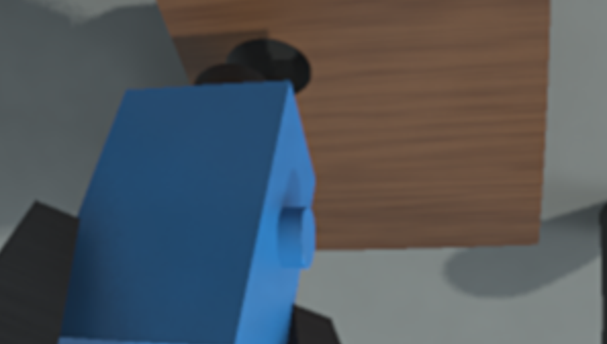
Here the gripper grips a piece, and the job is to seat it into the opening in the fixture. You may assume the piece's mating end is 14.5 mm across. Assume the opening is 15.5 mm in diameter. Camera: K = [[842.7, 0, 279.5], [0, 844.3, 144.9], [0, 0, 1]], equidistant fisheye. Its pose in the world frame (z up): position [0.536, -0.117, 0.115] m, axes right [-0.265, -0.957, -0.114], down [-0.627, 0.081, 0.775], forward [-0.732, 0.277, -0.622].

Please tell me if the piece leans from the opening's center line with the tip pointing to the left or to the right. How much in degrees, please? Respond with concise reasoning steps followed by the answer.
Tip at x=234, y=93
30 mm back along its center line: x=197, y=231
If it were straight, that would be at x=205, y=240
The difference has a component of 9.3 px to the left
At about 6.67 px/mm, that's 9.3 / 6.67 = 1.4 mm
Its rear end leans asin(1.4 / 30) = 3° that way, so its tip points to the right
So: right, 3°
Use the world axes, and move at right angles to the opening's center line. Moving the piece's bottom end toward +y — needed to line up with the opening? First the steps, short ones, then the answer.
Move to the right ≈ 5.1 mm, along [-0.41, -0.91, 0.00]
Move further from the camera ≈ -0.7 mm, along [-0.91, 0.41, 0.00]
y: 5.1 × -0.91 + -0.7 × 0.41 = -4.9 mm
So: no
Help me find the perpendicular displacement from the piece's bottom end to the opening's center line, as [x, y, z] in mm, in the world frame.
[-1.4, -4.9, 0.0]
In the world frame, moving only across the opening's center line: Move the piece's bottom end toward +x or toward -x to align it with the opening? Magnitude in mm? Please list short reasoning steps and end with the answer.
Move to the right ≈ 5.1 mm, along [-0.41, -0.91, 0.00]
Move further from the camera ≈ -0.7 mm, along [-0.91, 0.41, 0.00]
x: 5.1 × -0.41 + -0.7 × -0.91 = -1.5 mm
So: -x, 1.5 mm
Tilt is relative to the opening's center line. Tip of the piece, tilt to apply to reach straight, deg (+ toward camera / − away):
4°
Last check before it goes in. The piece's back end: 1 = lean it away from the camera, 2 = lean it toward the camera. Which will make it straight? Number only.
1
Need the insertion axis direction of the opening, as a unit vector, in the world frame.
[0.00, 0.00, -1.00]
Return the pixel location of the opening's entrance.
x=268, y=69
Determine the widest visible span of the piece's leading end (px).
80 px
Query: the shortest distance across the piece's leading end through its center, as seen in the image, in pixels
56 px
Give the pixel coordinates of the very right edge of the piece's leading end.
x=273, y=102
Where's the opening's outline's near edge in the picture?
x=274, y=39
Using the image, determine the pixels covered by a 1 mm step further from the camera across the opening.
3.9
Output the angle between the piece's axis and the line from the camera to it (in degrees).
45°
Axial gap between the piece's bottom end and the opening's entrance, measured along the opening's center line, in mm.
6.3 mm
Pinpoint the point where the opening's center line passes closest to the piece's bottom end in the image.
x=263, y=96
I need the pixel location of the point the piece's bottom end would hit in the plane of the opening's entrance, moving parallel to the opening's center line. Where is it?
x=239, y=67
